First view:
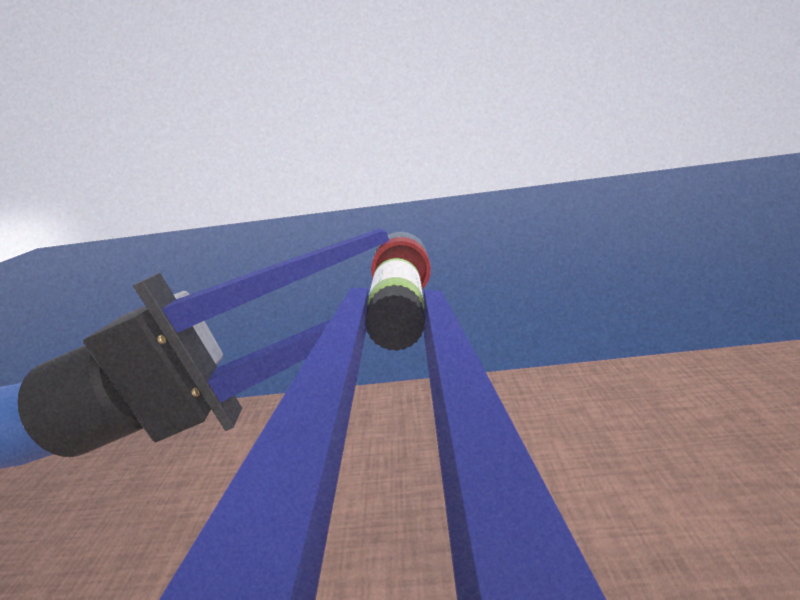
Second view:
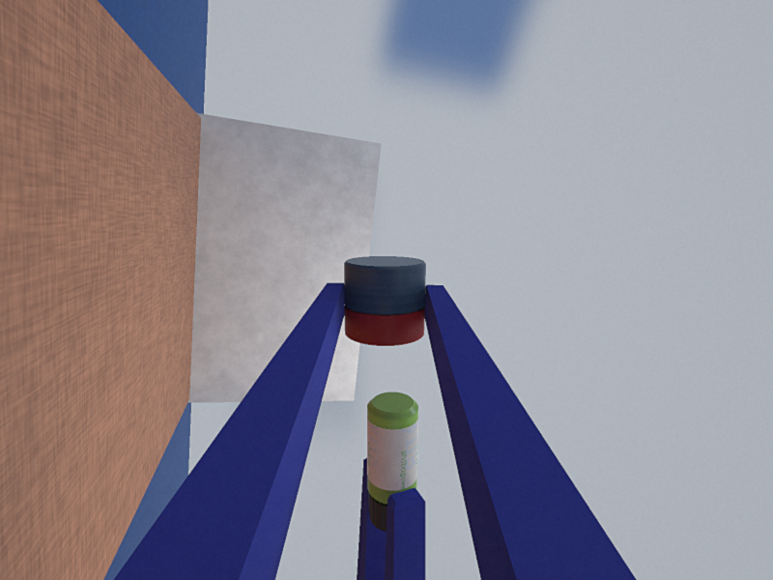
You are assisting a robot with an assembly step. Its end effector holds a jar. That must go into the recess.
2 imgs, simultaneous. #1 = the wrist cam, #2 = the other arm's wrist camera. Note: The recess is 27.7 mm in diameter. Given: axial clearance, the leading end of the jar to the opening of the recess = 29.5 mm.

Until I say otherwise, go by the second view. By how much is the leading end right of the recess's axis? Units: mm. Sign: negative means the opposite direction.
4
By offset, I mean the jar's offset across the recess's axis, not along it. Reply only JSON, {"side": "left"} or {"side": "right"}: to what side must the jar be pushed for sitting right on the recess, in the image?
{"side": "left"}
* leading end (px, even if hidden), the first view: (396, 280)
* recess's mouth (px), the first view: (400, 270)
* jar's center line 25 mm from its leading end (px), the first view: (395, 297)
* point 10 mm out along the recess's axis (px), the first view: (400, 275)
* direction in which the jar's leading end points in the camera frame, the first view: [0.01, -0.29, 0.96]
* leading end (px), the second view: (392, 401)
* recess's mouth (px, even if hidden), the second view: (384, 332)
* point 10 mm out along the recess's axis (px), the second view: (384, 356)
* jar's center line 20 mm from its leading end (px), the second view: (392, 445)
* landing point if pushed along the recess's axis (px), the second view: (393, 333)
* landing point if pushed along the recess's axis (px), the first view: (397, 264)
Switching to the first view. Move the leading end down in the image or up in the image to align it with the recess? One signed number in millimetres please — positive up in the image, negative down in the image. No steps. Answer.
-3
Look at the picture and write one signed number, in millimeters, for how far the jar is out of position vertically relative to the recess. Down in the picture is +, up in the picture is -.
-3 mm
